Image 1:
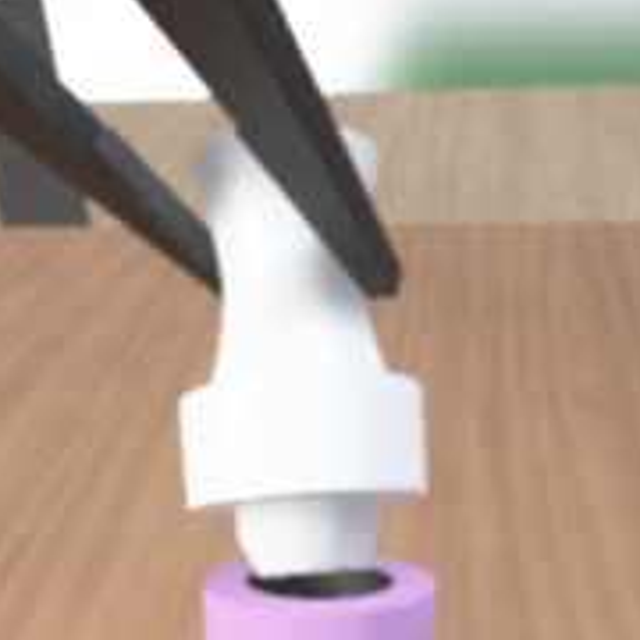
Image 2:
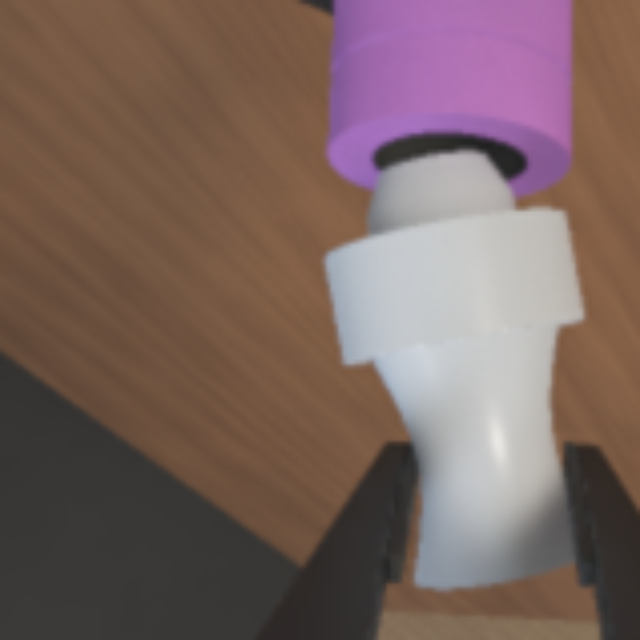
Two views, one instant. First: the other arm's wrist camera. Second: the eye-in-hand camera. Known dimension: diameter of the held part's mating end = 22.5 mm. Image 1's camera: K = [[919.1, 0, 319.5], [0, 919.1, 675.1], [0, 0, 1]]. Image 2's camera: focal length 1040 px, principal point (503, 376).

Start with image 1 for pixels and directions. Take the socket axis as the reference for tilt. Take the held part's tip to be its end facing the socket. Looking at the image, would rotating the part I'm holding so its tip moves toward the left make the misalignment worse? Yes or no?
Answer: No

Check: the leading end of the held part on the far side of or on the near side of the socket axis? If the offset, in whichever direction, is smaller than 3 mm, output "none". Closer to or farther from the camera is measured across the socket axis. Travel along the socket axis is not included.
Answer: near side

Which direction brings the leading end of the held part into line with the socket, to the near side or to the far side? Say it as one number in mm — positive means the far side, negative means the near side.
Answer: 6

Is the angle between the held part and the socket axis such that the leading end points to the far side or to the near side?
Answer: near side
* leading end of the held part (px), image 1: (312, 572)
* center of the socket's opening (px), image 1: (320, 580)
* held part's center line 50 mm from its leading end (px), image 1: (289, 240)
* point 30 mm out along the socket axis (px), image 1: (320, 388)
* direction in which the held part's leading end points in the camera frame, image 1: [0.07, 0.99, 0.10]
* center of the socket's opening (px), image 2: (450, 162)
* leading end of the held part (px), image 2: (432, 167)
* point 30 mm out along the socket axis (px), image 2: (445, 352)
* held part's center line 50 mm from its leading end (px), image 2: (493, 494)
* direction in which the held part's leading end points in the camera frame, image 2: [-0.19, -0.98, -0.01]
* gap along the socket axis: 3 mm
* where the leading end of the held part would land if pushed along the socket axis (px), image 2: (432, 149)
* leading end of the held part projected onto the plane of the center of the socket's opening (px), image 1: (313, 589)

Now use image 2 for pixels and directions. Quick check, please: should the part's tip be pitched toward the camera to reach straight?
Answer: No
